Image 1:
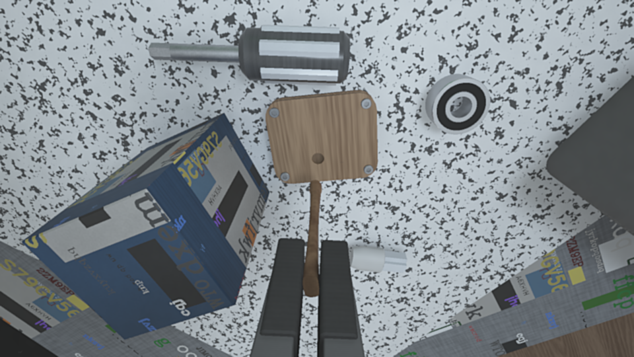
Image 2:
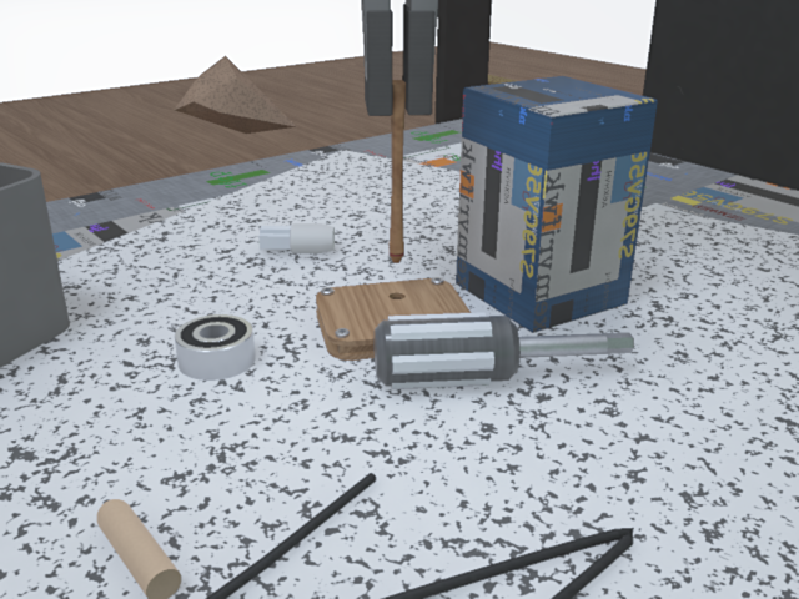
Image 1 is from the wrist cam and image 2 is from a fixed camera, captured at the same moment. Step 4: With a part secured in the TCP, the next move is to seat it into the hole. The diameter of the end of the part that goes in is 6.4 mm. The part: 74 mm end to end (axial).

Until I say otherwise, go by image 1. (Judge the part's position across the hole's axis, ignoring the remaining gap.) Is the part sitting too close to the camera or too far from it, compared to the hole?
Too far
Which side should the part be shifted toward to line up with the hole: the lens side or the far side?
the lens side
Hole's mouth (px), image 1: [317, 158]
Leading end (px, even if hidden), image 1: [315, 182]
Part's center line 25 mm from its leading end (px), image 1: [314, 207]
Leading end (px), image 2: [396, 262]
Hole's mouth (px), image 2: [397, 296]
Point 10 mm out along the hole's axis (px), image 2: [397, 273]
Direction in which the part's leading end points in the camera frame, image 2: [-0.01, 0.90, 0.44]
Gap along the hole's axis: 11.1 mm
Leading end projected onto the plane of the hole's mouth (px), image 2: [396, 286]
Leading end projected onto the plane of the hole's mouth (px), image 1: [316, 173]
